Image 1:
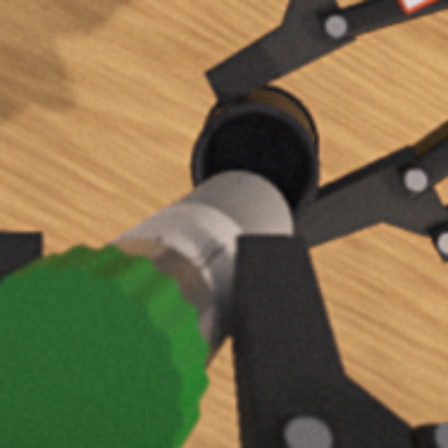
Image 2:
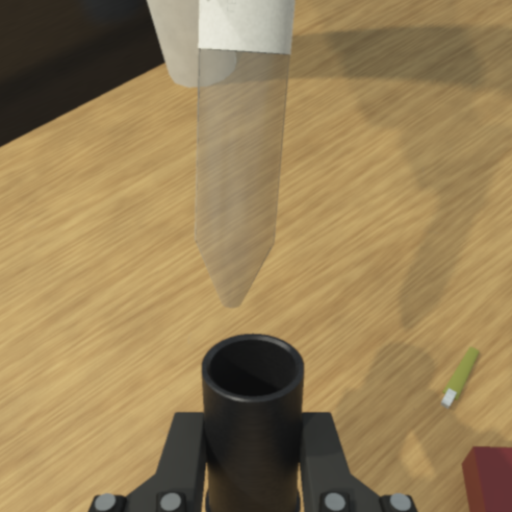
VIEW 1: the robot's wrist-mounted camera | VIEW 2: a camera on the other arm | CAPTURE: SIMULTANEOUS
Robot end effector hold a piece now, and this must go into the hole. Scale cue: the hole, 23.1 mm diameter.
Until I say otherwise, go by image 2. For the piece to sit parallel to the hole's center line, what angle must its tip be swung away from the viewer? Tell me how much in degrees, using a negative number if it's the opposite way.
+6
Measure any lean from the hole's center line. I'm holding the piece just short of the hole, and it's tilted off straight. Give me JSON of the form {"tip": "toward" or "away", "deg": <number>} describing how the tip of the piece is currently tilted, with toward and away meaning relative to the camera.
{"tip": "toward", "deg": 6}
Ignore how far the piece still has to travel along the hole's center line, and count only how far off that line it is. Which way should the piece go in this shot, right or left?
It should go right.
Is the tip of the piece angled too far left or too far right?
Too far left
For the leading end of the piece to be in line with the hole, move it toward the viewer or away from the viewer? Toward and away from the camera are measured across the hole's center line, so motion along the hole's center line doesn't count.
Toward
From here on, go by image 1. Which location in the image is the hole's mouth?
(254, 169)
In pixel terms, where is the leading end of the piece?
(253, 211)
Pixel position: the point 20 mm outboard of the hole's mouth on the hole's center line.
(252, 181)
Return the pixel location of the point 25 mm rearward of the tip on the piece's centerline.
(231, 232)
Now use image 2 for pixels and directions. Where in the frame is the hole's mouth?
(252, 363)
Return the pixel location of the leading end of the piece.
(231, 303)
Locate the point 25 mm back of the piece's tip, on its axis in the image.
(236, 208)
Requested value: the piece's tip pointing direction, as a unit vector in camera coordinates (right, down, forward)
[-0.06, 0.93, 0.37]
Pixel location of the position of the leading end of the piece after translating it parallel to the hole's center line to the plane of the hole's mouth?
(232, 357)
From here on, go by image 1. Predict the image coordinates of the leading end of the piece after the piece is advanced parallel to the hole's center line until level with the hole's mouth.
(255, 198)
